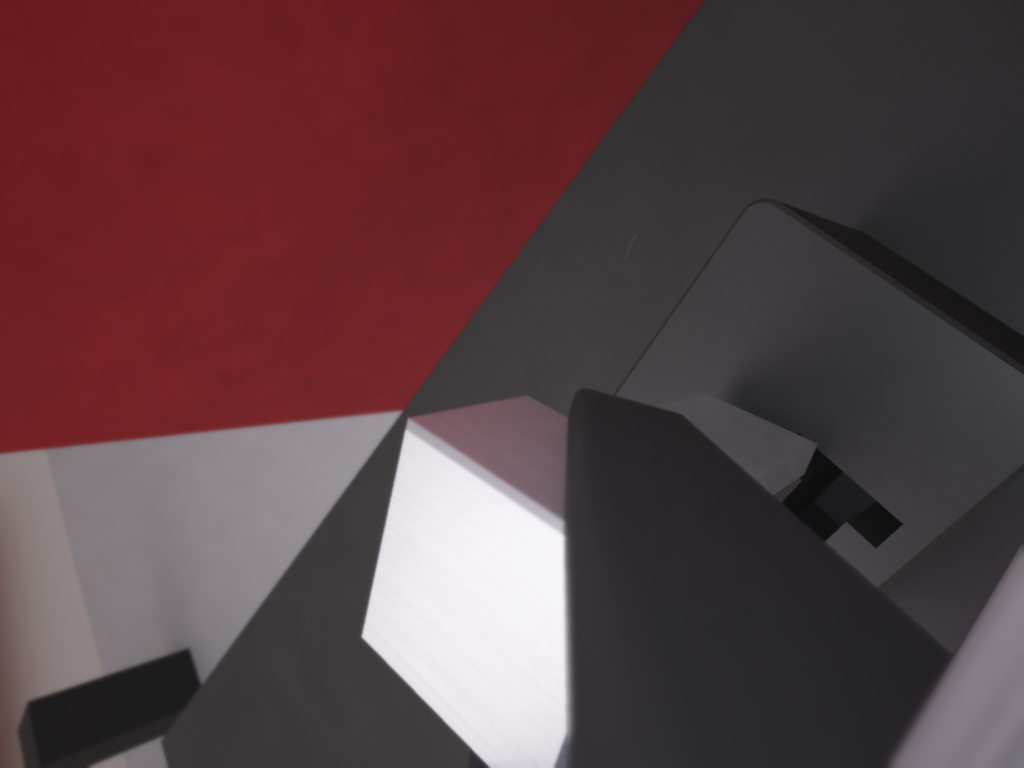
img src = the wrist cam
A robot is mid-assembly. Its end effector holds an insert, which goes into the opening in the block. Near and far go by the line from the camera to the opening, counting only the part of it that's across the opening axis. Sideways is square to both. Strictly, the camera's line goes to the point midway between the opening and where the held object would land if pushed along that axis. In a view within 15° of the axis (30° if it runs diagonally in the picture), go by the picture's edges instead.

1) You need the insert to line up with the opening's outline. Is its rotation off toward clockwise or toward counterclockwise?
It's off toward counterclockwise.

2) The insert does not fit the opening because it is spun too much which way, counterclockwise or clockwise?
counterclockwise

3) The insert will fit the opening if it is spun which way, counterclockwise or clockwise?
clockwise

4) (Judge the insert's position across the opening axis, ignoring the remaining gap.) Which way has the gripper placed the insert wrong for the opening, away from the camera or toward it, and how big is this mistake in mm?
Away from the camera, 6 mm.

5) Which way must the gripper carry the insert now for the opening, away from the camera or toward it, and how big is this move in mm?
Toward the camera, 6 mm.

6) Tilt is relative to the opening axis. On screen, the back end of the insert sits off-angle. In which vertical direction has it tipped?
Down

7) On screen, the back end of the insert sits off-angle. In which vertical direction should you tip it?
Up

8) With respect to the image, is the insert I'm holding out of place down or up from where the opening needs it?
up

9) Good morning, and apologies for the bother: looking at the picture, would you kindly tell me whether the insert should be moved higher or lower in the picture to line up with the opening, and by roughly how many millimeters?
Lower, by 15 mm
